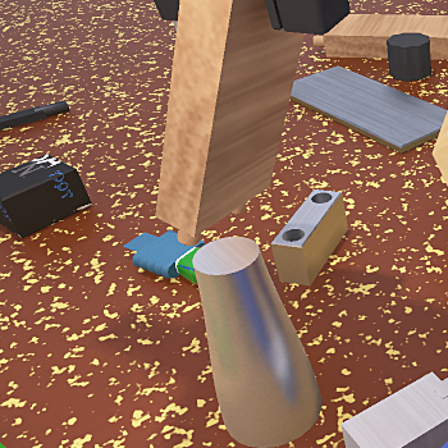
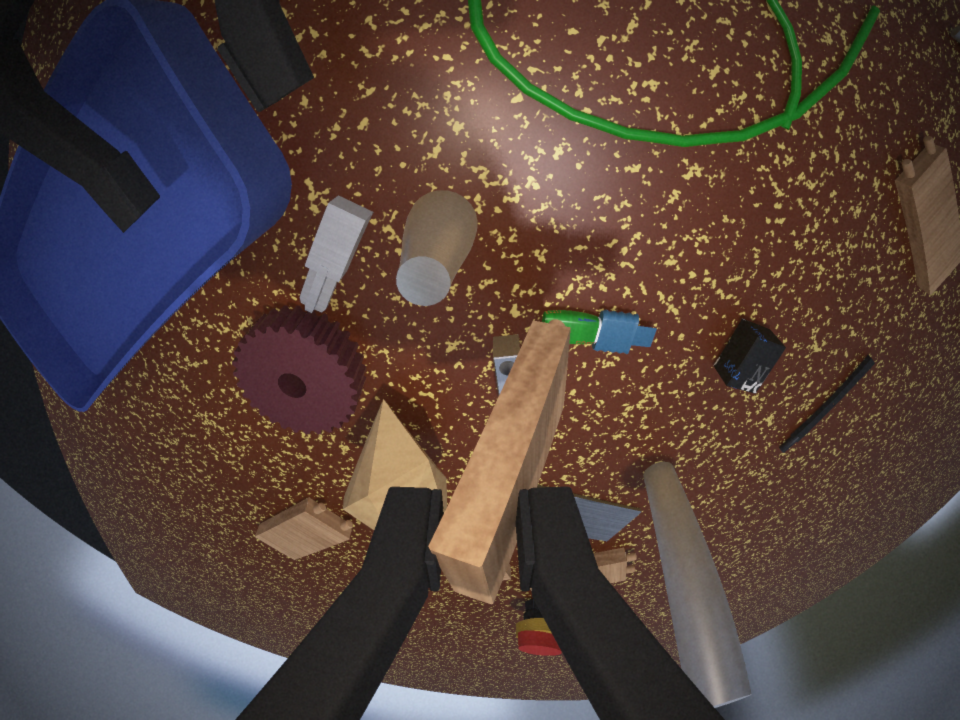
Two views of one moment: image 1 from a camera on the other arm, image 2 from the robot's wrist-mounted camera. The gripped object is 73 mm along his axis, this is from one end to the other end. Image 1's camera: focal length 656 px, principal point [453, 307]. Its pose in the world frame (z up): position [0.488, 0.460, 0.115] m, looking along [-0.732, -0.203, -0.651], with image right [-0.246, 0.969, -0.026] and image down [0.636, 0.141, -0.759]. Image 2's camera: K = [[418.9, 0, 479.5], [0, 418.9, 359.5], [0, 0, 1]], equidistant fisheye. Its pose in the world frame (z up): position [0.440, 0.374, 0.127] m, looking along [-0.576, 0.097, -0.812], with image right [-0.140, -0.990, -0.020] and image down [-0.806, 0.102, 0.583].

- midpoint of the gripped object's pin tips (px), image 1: [212, 224]
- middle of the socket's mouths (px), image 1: [308, 215]
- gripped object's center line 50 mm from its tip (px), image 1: [246, 37]
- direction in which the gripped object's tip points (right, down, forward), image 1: [-0.36, 0.73, 0.59]
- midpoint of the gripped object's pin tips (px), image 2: [556, 350]
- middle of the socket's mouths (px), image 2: [510, 390]
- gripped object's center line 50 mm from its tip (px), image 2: [502, 491]
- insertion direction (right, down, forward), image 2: [0.02, -0.58, 0.81]
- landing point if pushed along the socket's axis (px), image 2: [552, 334]
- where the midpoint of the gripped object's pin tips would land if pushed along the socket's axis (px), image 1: [221, 252]
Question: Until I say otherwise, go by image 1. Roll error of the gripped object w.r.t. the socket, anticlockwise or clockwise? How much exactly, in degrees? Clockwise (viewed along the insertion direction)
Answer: clockwise, 4.8°
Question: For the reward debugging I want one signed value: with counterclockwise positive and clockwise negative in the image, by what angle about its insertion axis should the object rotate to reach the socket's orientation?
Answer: 4.8°
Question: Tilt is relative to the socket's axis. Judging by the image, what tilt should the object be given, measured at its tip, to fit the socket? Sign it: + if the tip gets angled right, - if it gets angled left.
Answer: 21.7°
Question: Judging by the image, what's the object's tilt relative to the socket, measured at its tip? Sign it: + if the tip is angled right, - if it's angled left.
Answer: -21.7°
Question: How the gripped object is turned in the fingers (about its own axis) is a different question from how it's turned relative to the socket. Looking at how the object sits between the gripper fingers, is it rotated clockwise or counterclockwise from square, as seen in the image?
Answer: Counterclockwise
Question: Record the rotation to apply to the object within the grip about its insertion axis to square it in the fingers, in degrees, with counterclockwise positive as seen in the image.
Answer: -5.3°
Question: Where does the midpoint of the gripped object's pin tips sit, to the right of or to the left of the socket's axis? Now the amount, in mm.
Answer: left, 24.9 mm
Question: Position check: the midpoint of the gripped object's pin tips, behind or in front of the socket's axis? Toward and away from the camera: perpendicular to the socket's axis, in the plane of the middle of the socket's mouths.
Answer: in front
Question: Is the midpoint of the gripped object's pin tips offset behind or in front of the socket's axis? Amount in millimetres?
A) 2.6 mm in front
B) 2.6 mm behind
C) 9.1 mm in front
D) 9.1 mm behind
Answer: C
